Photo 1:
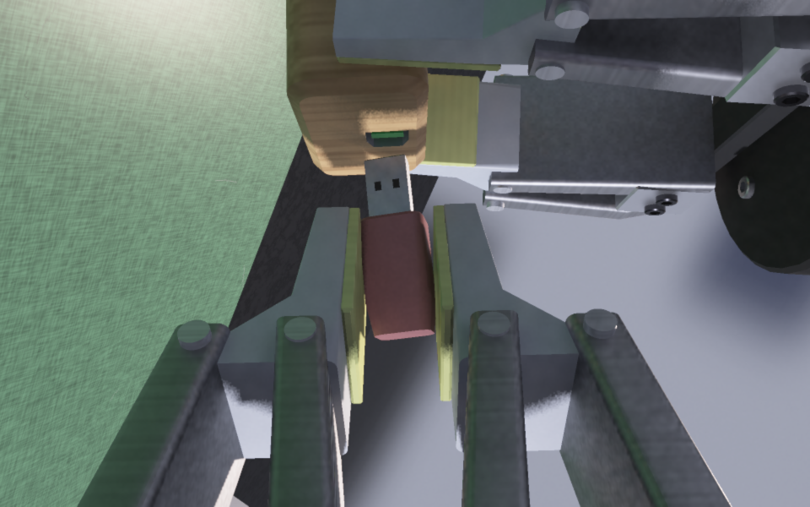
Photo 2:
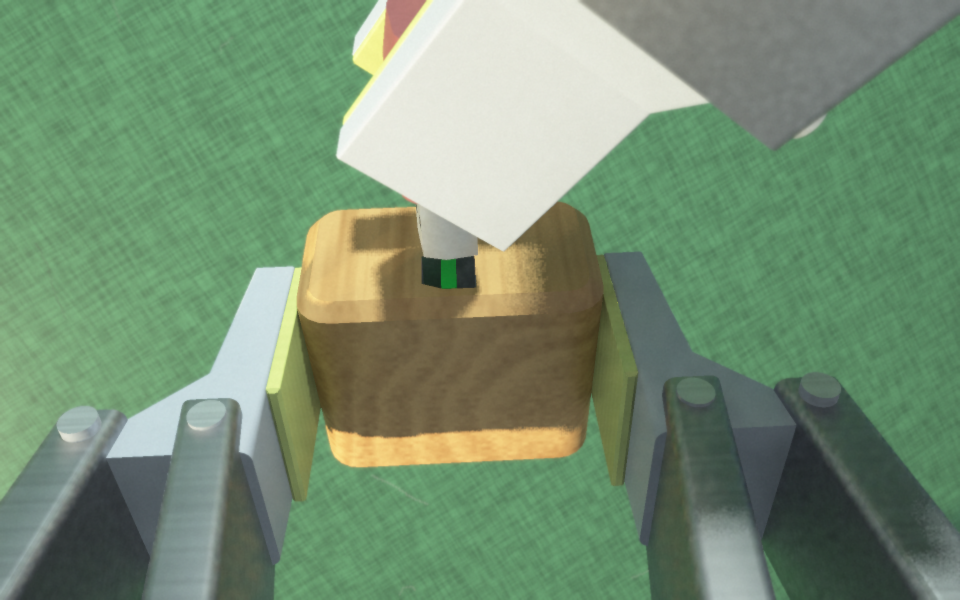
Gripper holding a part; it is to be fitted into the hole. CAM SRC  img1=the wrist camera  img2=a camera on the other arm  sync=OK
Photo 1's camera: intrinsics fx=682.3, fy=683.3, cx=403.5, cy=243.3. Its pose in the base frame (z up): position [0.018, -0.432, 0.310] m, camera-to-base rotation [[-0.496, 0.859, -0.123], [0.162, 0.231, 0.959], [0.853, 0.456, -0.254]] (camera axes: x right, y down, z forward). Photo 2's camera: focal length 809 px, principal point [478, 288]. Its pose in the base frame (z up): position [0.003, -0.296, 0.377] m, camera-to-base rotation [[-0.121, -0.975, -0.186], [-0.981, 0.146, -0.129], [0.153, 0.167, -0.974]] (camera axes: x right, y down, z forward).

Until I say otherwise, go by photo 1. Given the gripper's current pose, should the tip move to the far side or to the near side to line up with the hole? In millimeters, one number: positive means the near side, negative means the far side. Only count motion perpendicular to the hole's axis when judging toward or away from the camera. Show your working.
Photo 1: tip at [387, 163], hole at [387, 139]
Photo 2: tip at [446, 240], hole at [448, 268]
Let g be the gap along the axis, d the offset away from photo 1's camera, and s the offset to the right in photo 1
s ≈ -0.2 mm
In photo 1 it looks 4.7 mm out along the axis: 0.92 g + 0.39 d = 4.7
In photo 2 it looks 0.0 mm across the axis (right is positive): -1.0 d - 0.04 s = 0.0
Solving: g = 5.1 mm, d = 0.0 mm
=> 0.0

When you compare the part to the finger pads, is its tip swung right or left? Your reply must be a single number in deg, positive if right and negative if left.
-4

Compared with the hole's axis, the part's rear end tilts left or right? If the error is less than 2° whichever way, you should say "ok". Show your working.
Tip at [387, 163]
30 mm back along its center line: [402, 313]
If it were straight, that would be at [394, 314]
The difference has a component of 8.7 px right
At about 5.36 px/mm, that's 8.7 / 5.36 = 1.6 mm
Its rear end leans asin(1.6 / 30) = 3° that way, so its tip points left
=> Right

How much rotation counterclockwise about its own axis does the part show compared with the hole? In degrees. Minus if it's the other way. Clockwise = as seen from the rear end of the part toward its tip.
9

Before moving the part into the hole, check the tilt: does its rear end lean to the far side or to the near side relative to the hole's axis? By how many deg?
0°

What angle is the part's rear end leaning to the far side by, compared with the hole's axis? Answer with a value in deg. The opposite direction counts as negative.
0
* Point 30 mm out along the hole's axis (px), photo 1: [394, 287]
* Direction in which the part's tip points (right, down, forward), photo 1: [-0.10, -0.96, 0.24]
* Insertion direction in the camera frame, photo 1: [-0.05, -0.97, 0.24]
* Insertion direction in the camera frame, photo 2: [0.02, 0.73, 0.69]
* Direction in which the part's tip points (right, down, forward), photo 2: [0.01, 0.69, 0.72]
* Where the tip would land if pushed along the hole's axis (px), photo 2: [448, 267]
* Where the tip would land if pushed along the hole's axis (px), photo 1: [386, 139]

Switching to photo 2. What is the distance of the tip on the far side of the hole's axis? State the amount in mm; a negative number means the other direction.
0.2
